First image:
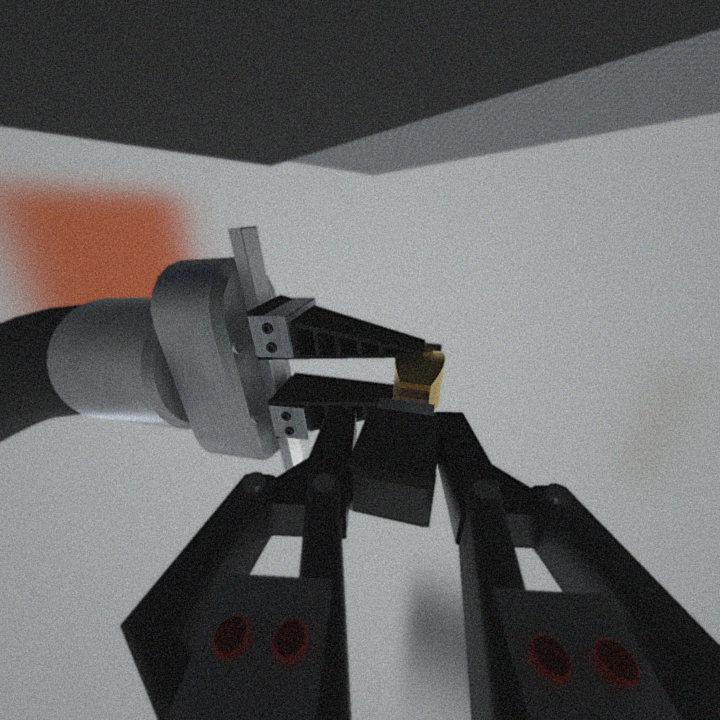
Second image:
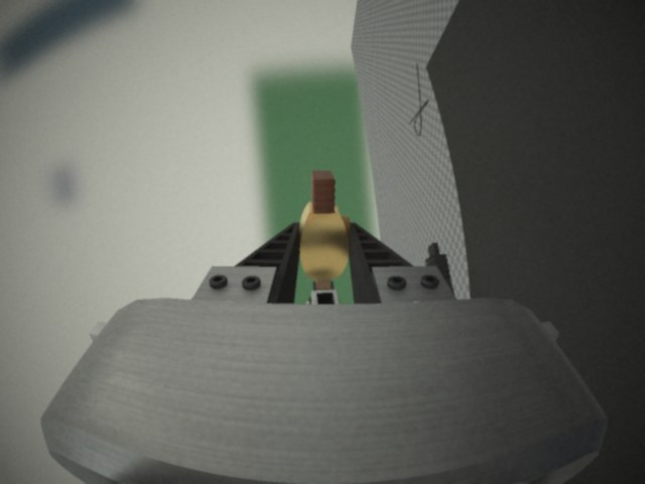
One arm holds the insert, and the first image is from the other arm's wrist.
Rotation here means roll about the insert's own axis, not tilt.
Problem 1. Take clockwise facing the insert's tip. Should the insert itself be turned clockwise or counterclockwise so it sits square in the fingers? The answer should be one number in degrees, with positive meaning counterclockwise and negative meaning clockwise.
4.8
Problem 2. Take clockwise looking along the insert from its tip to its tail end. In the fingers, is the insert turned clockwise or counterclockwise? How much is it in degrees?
Clockwise, 4.8°
